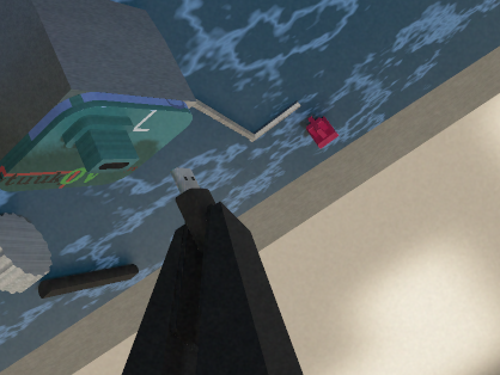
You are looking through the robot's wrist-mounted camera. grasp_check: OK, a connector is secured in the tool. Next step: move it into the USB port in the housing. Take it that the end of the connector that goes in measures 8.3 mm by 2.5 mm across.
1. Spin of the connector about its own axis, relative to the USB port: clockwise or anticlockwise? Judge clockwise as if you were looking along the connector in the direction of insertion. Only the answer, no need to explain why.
Clockwise

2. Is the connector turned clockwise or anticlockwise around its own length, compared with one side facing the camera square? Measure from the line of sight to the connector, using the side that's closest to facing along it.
Anticlockwise

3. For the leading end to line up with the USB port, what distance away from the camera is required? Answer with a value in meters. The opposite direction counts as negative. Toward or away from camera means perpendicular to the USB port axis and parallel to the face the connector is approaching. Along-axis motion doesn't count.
-0.0157

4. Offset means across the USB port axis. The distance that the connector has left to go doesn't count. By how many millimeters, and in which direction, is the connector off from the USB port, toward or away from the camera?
15.7 mm away from the camera
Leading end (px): (180, 169)
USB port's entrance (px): (114, 165)
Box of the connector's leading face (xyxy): [169, 166, 190, 172]
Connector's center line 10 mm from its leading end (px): (196, 203)
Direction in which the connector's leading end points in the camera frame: [-0.46, -0.83, 0.32]

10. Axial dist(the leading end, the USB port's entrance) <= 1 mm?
No
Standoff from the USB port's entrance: 0.0026 m
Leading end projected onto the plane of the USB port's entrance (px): (176, 161)
